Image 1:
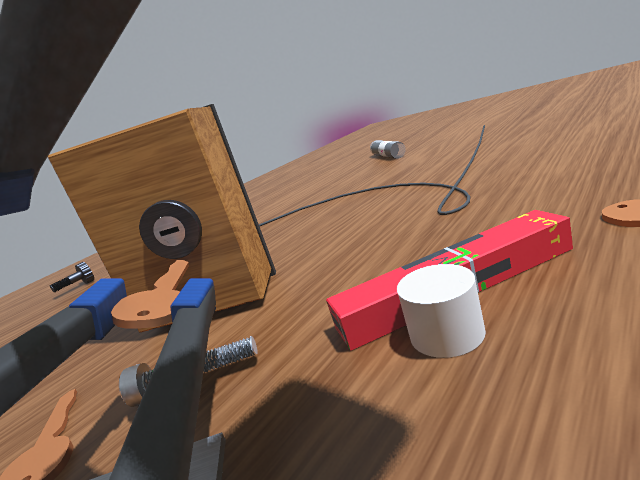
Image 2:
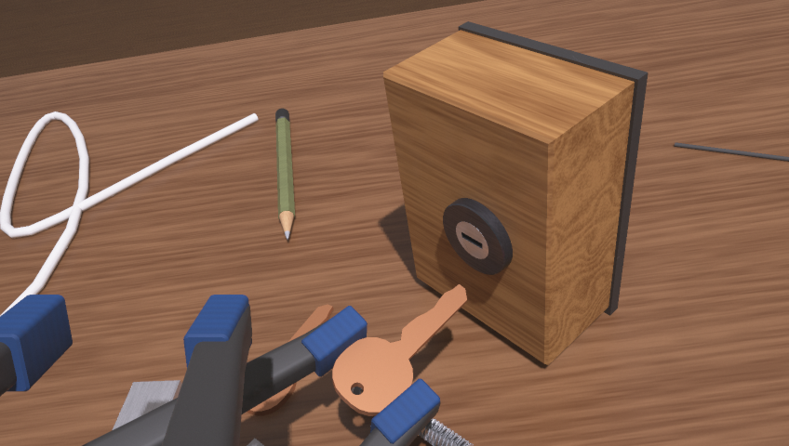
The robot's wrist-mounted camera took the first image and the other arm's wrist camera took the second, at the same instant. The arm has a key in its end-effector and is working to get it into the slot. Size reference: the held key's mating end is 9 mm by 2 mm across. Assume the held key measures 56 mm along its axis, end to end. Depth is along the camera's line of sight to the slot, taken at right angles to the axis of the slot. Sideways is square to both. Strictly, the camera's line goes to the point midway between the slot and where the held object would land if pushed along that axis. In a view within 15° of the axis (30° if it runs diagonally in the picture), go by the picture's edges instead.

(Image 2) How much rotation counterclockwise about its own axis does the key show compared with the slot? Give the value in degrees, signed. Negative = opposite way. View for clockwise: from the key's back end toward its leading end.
-17
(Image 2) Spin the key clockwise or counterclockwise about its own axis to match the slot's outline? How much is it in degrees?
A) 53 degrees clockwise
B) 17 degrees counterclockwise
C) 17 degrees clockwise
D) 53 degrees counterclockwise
B
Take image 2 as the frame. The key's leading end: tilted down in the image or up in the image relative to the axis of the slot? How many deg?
Up, 5 degrees
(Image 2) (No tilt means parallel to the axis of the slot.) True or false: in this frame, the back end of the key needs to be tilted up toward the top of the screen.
True
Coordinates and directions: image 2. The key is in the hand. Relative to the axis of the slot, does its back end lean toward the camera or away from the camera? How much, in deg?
Toward, 4 degrees
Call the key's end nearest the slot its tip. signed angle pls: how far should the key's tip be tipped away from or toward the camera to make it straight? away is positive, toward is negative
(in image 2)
-4°
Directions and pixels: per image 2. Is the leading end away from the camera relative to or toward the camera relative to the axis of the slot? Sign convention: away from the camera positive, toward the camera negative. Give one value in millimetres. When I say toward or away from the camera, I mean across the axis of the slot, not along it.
8.4
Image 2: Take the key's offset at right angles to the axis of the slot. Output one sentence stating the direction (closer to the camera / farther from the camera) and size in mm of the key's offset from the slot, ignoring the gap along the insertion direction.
The key is 8.4 mm farther from the camera.
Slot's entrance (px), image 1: x=169, y=231
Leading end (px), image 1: x=180, y=262
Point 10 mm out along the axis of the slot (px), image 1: x=161, y=238
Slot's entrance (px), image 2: x=471, y=240
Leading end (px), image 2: x=461, y=287
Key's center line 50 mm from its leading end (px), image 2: x=360, y=387
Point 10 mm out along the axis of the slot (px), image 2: x=451, y=256
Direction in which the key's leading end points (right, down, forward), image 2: [0.66, -0.55, 0.51]
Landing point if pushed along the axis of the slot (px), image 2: x=481, y=272
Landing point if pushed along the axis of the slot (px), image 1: x=186, y=253
